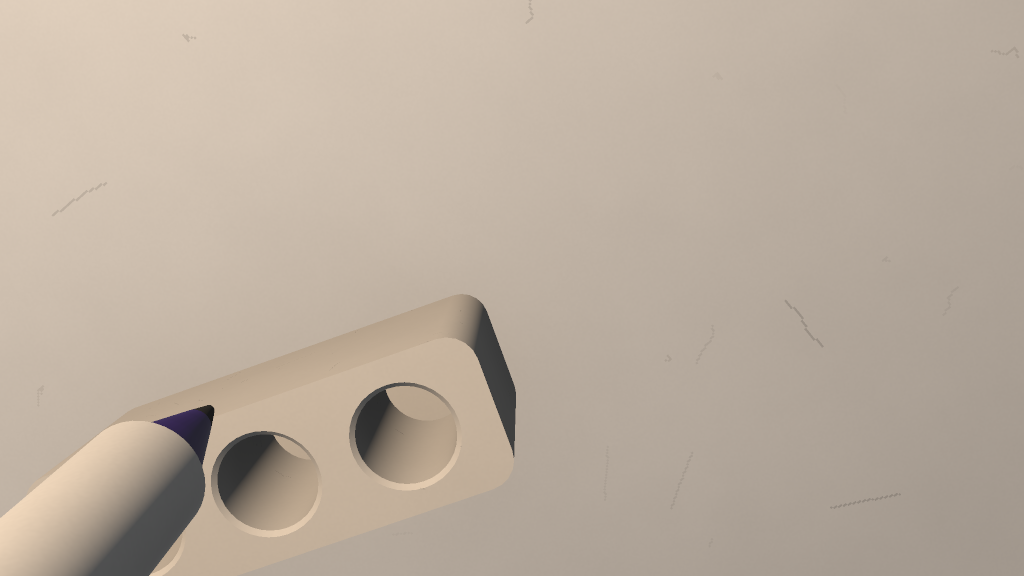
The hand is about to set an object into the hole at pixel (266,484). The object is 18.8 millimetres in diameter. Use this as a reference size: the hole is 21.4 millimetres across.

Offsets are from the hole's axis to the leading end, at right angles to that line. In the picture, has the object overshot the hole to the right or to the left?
It has overshot to the left.
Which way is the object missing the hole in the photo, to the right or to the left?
It's missing it to the left.
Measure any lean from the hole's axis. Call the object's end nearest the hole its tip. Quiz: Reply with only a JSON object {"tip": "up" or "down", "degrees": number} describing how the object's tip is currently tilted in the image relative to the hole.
{"tip": "up", "degrees": 4}
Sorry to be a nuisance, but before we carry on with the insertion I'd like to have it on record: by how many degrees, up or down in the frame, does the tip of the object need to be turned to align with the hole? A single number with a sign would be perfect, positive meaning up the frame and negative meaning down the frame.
-4°
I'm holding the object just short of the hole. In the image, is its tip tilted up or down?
Up
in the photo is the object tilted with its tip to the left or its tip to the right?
right
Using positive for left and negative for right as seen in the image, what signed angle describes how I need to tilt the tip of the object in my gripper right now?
2°
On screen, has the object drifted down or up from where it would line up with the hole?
Up
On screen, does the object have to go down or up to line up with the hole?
Down
